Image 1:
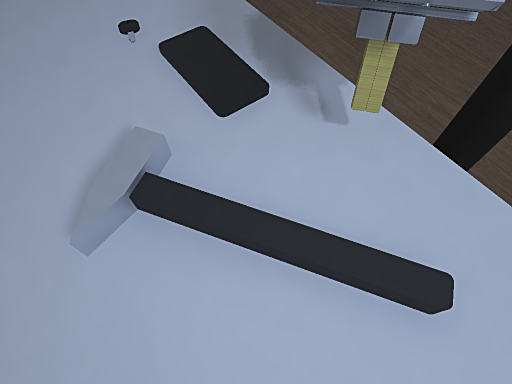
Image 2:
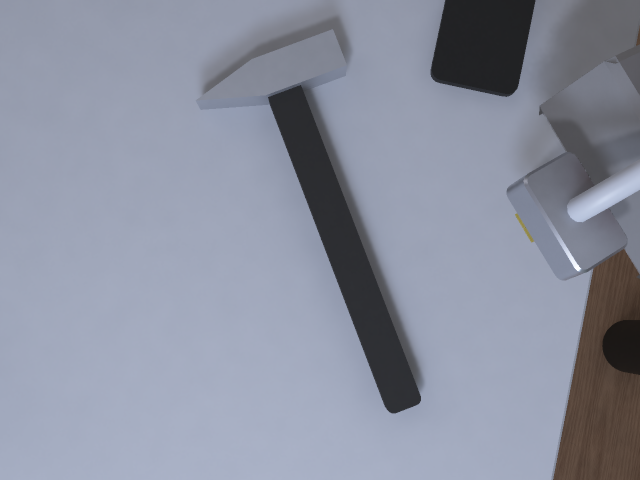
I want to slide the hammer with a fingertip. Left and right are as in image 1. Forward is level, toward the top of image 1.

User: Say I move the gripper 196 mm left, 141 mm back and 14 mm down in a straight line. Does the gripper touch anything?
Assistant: No.
